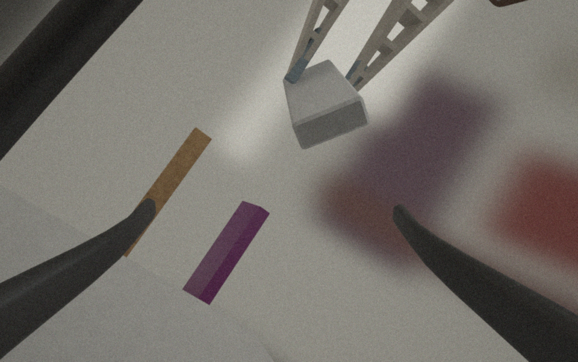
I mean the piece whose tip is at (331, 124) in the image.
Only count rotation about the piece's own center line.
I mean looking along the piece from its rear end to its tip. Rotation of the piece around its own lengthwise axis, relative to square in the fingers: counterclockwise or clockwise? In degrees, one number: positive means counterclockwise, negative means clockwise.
32
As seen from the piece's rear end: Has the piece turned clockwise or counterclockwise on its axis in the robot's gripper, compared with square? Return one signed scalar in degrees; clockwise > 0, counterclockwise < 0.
-32
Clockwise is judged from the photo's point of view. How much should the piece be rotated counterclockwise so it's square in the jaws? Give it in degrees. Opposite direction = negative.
32
